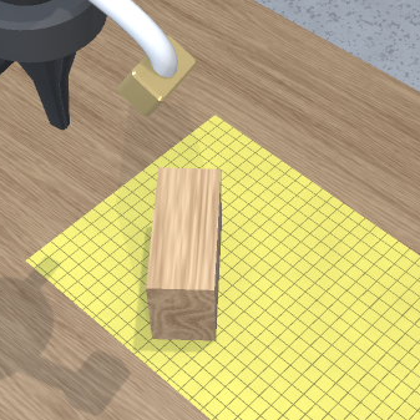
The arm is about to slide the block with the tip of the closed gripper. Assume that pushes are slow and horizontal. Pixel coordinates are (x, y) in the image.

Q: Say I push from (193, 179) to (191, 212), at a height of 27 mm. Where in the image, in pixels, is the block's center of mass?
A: (186, 253)

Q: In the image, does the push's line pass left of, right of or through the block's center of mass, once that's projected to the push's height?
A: Through it

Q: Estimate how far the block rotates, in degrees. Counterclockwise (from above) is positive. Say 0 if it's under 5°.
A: 0
